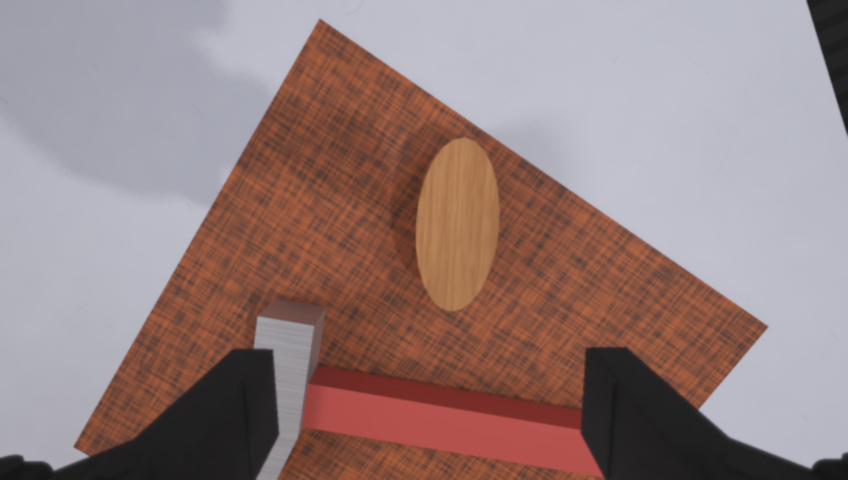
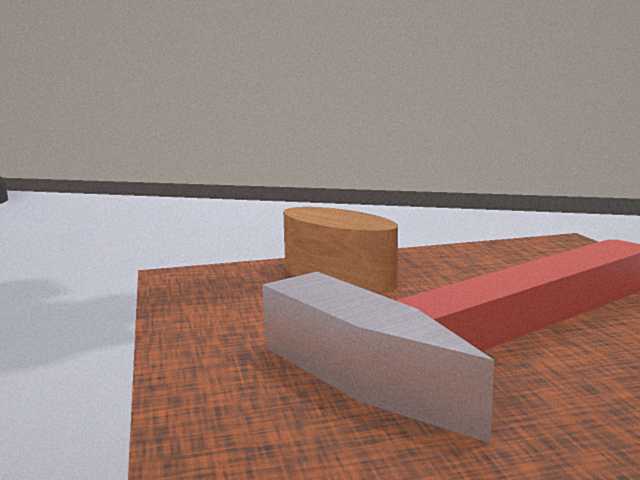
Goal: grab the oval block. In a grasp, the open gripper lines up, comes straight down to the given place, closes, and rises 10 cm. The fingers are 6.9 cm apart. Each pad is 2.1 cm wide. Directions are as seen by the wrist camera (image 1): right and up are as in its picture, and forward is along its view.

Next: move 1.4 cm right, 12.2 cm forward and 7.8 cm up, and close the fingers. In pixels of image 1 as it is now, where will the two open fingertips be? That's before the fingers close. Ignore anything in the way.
(383, 148) and (527, 147)

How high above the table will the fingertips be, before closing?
1.5 cm

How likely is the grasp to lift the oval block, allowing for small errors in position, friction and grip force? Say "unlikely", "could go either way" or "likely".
likely
